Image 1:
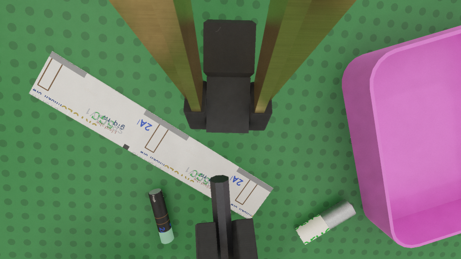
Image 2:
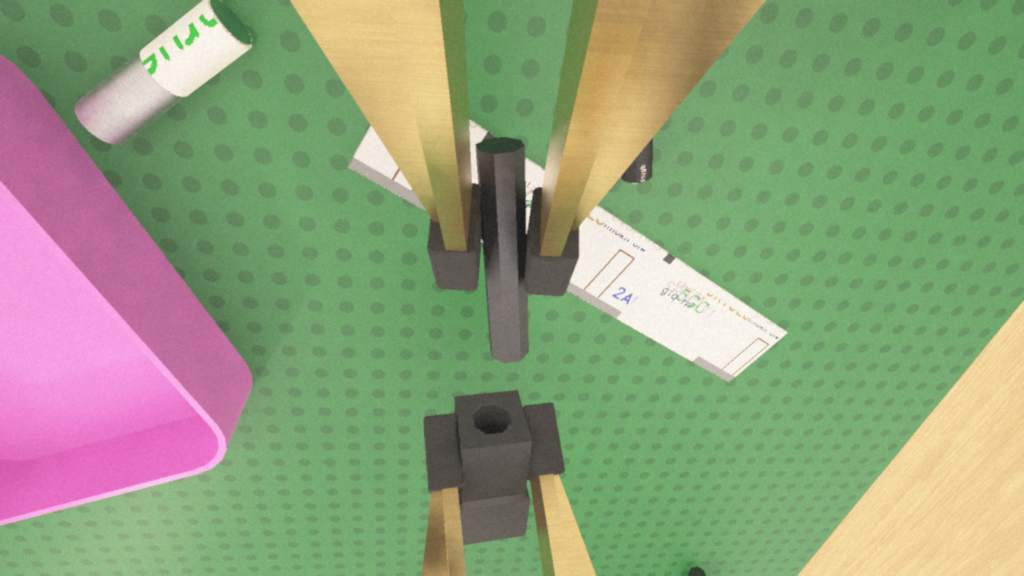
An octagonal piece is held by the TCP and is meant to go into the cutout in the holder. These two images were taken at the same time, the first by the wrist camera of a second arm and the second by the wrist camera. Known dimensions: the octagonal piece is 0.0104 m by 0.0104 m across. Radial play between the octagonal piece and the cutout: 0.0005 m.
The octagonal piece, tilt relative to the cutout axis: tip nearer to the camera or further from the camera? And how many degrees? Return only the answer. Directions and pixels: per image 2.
2° nearer

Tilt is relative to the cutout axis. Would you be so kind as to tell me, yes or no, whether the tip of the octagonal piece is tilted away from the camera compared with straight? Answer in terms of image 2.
No

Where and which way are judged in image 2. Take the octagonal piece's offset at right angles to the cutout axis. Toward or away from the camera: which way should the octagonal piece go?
Toward the camera

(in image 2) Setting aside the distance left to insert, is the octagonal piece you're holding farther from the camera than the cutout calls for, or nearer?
Farther

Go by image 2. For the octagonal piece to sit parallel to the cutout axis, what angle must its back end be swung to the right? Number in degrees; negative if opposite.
5

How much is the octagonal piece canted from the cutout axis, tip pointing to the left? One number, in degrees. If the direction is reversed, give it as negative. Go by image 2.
-5
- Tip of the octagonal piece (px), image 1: x=219, y=178
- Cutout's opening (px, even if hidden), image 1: x=227, y=129
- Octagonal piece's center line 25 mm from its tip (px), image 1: x=222, y=218
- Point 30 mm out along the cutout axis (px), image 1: x=226, y=181
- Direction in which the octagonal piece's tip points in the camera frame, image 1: [-0.06, -0.97, -0.22]
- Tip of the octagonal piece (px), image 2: x=509, y=350
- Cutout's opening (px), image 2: x=491, y=417
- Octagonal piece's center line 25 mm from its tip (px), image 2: x=505, y=276
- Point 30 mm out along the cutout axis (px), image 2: x=495, y=346
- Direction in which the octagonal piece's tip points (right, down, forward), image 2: [0.04, 0.82, 0.57]
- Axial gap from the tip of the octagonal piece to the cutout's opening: 28.3 mm
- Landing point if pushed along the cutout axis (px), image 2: x=504, y=416
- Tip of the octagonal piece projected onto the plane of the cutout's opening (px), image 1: x=220, y=129
